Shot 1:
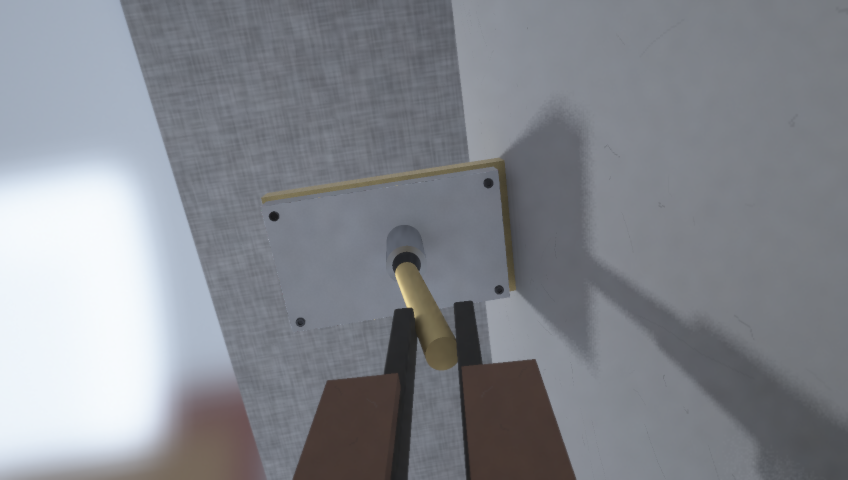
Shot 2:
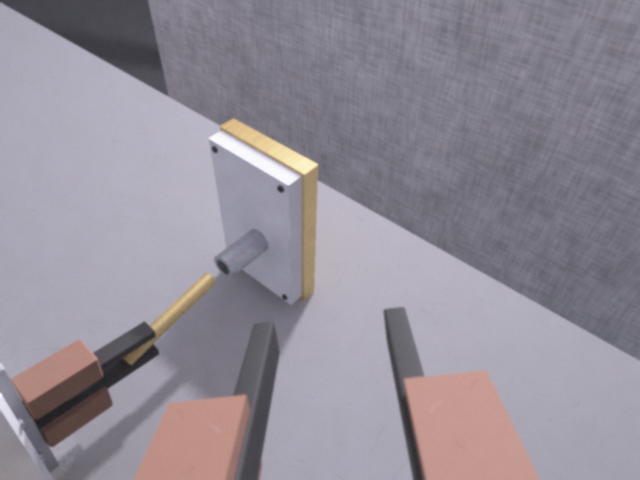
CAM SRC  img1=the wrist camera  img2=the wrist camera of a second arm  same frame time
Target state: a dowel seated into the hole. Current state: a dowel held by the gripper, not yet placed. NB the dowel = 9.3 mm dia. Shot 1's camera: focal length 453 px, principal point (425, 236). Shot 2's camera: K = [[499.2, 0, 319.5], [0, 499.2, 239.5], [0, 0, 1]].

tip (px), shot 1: (406, 273)
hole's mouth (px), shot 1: (406, 265)
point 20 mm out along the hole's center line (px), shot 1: (408, 283)
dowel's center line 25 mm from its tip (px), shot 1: (416, 294)
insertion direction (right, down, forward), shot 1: [-0.07, -0.29, 0.95]
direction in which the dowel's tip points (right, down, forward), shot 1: [-0.18, -0.22, 0.96]
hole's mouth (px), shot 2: (223, 267)
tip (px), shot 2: (210, 277)
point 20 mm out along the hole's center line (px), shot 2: (199, 285)
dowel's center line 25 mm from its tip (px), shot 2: (181, 305)
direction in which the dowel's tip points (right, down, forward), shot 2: [0.60, -0.64, 0.48]
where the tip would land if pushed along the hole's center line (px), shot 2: (223, 267)
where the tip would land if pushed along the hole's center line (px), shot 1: (405, 263)

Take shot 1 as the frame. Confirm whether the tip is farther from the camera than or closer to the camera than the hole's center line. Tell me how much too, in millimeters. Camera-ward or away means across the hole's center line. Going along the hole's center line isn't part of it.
0.8 mm closer

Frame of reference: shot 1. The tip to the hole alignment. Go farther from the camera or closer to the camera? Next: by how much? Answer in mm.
0.8 mm farther

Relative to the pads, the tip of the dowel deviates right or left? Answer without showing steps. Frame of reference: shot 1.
left

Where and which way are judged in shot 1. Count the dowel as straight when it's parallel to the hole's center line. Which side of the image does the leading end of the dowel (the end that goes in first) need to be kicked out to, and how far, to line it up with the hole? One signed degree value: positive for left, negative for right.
-6°

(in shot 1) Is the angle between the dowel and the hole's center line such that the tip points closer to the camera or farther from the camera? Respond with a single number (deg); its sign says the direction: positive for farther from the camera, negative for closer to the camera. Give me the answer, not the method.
+3

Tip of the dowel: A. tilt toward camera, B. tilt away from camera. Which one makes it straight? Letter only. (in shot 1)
A
